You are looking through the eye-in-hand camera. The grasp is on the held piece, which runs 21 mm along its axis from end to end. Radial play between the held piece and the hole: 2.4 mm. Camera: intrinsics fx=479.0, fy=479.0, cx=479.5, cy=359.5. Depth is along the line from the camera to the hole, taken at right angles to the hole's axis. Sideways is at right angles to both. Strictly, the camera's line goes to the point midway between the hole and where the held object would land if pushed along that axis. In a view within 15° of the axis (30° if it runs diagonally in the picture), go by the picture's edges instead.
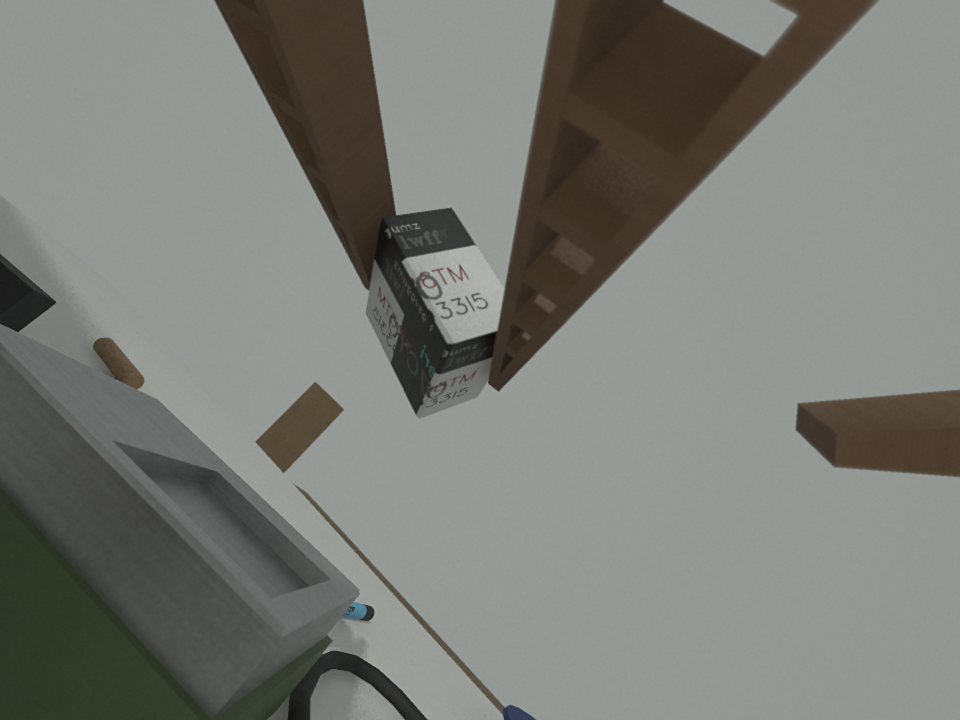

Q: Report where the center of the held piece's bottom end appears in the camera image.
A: (399, 325)

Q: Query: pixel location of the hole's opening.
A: (238, 520)

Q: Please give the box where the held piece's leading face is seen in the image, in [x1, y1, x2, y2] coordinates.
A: [365, 222, 447, 415]

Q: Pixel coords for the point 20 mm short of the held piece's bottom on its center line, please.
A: (465, 308)

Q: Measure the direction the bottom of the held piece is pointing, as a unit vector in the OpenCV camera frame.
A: [-0.83, 0.27, -0.48]

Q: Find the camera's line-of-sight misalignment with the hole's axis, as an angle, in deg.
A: 78 degrees

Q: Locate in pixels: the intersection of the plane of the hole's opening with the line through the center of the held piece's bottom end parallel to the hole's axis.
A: (222, 507)

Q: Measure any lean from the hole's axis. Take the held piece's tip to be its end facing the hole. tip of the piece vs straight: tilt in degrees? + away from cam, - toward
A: -10°

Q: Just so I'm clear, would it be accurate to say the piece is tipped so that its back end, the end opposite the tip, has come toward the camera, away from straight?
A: No

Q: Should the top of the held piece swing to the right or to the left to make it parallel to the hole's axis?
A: left

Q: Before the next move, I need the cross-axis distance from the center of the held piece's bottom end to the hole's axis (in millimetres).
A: 4 mm
